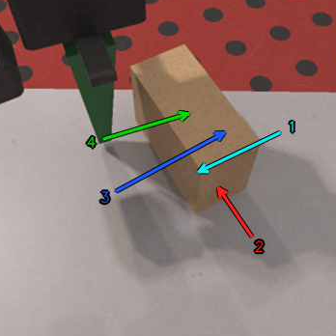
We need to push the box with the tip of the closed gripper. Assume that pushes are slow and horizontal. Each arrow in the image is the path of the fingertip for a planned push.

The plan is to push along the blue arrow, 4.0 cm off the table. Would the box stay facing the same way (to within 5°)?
No
